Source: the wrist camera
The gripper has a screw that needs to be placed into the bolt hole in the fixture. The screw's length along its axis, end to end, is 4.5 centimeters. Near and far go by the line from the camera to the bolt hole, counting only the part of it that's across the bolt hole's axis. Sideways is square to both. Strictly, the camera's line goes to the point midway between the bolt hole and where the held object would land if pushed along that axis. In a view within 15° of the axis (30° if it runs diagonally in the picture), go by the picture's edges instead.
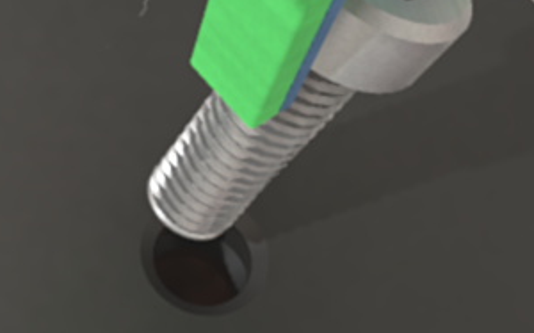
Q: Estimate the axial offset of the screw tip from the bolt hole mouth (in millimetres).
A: 7.6
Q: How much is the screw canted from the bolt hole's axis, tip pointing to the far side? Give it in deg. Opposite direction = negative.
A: -17
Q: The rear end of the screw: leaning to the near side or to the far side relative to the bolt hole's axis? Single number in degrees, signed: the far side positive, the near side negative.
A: 17
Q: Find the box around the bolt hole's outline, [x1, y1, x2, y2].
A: [154, 207, 254, 301]
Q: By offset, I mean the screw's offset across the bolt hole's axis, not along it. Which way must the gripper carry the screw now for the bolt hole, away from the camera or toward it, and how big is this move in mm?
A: Toward the camera, 2.9 mm.
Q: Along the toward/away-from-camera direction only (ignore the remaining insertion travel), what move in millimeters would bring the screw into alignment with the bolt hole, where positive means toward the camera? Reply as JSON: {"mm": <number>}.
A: {"mm": 2.9}
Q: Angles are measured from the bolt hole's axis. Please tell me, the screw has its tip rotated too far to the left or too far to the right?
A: Too far to the left.
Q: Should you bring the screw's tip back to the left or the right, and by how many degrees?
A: The right, 13°
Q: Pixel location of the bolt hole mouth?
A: [204, 253]
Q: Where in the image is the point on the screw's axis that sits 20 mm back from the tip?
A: [263, 111]
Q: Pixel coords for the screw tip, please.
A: [187, 201]
